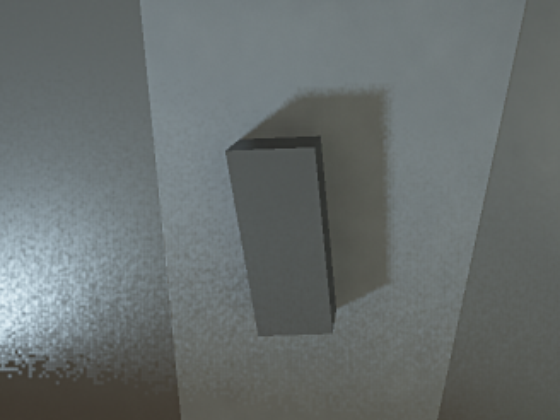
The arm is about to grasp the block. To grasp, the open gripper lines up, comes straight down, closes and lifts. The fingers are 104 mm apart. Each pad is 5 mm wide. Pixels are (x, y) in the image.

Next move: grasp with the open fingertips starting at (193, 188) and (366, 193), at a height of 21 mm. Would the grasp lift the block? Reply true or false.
true
